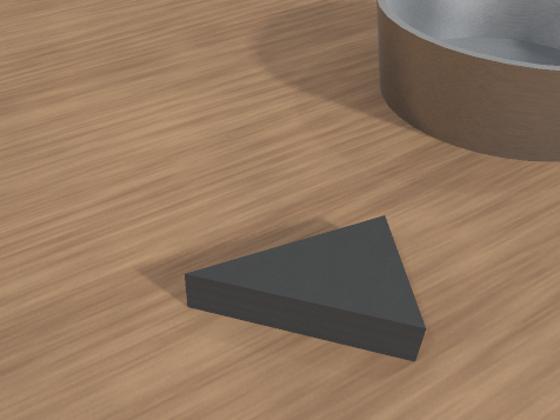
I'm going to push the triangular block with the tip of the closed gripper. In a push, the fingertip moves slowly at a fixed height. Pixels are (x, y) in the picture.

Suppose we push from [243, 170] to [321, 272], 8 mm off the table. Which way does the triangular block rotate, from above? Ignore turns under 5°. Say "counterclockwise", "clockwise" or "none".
none

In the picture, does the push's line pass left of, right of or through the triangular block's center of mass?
Through it

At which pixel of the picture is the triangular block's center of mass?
[328, 285]

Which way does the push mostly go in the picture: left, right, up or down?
down
